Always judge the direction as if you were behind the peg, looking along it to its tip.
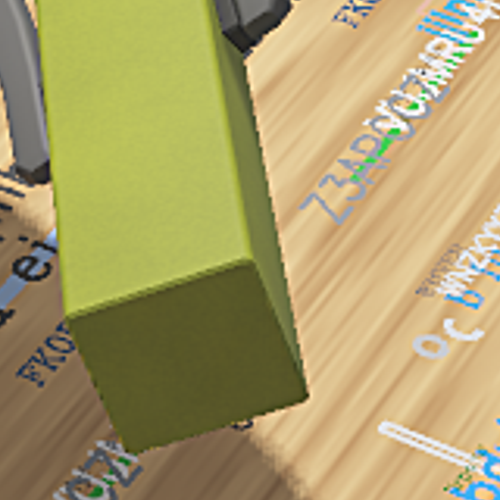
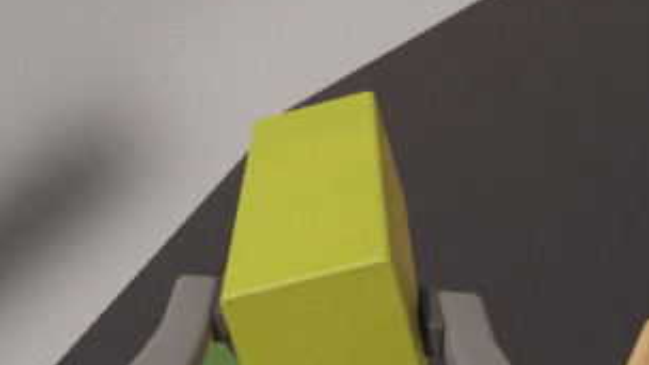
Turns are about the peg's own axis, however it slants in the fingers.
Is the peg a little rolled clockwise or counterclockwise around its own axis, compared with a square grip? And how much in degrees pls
counterclockwise, 19°
